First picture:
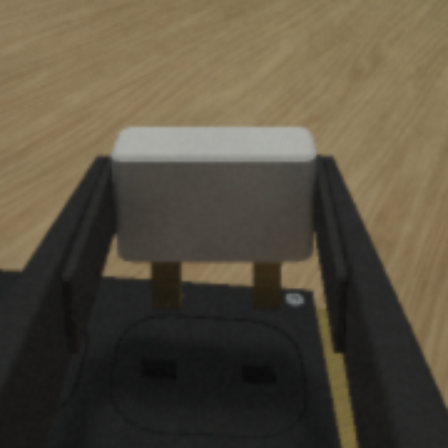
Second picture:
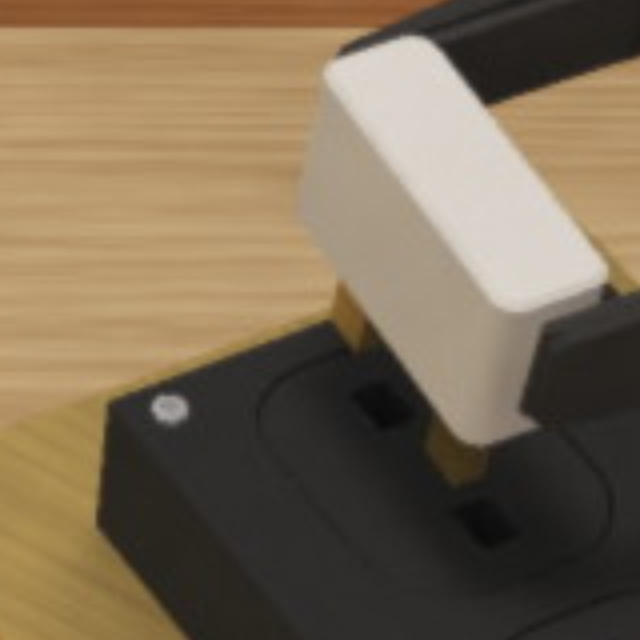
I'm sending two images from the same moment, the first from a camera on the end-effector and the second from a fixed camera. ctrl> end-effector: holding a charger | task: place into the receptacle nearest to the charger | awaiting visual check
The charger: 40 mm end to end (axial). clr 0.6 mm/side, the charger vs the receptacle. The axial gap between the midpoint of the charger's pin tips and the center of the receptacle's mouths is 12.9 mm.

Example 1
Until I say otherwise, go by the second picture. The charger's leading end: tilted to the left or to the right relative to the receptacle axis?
left
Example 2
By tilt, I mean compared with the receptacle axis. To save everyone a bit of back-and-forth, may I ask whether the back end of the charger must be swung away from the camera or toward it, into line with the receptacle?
Away
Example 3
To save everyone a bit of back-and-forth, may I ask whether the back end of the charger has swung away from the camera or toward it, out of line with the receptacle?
Toward
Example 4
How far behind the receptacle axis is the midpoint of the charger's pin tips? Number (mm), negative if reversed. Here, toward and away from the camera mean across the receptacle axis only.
-3.4
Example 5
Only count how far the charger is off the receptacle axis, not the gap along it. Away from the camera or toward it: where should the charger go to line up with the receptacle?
Away from it
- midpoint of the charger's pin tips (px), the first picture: (217, 304)
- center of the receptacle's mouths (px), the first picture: (209, 370)
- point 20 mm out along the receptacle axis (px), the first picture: (217, 295)
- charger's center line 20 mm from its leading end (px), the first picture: (215, 226)
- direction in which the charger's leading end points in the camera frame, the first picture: [0.00, 0.95, 0.31]
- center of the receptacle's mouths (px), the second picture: (433, 461)
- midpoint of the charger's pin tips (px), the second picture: (404, 398)
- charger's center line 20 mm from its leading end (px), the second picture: (433, 286)
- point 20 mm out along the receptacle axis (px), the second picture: (454, 341)
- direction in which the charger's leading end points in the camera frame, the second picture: [-0.06, 0.65, 0.76]
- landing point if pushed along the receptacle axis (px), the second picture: (391, 474)
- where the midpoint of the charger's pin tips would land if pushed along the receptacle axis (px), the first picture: (211, 351)
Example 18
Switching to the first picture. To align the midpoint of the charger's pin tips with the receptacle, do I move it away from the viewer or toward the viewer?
toward
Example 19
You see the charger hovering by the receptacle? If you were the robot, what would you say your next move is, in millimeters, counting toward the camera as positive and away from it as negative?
+5.8 mm
